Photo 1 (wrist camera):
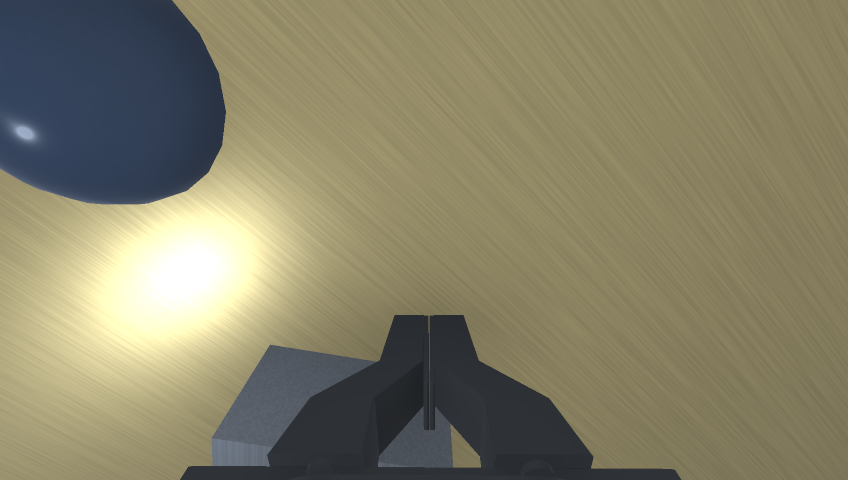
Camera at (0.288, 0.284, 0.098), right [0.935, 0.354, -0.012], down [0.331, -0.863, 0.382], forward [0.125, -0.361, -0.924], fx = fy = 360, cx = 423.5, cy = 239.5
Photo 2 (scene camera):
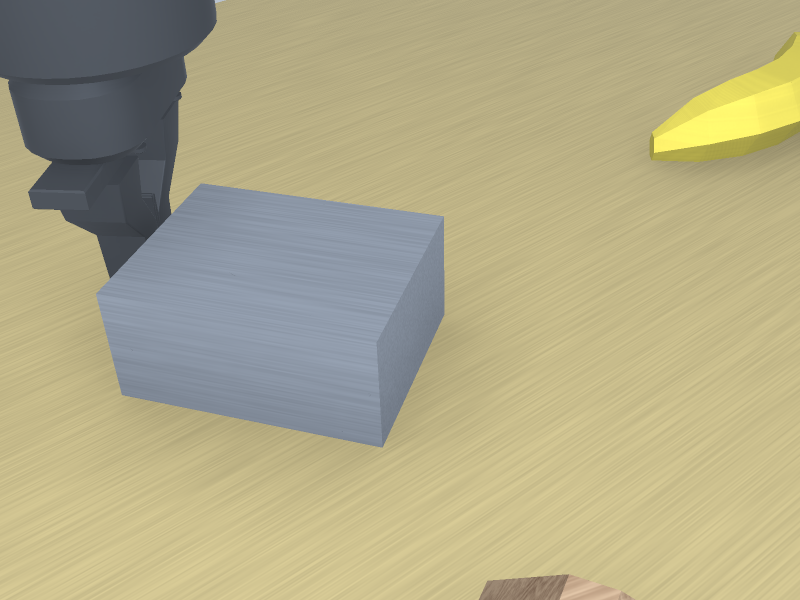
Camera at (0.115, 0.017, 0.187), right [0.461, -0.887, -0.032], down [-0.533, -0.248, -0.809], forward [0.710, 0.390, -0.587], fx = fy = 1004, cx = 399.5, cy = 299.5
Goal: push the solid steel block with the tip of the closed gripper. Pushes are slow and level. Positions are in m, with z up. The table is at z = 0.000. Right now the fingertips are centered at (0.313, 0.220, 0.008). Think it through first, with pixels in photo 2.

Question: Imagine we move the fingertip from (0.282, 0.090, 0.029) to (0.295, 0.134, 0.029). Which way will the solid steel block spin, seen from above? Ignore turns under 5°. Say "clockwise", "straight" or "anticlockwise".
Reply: Center of mass: (284, 304)
Path: (474, 385) to (342, 309)
Looking along the push, its line passes 0.001 m left of the center of mass.
That leaves almost no lever to turn it.
Answer: straight
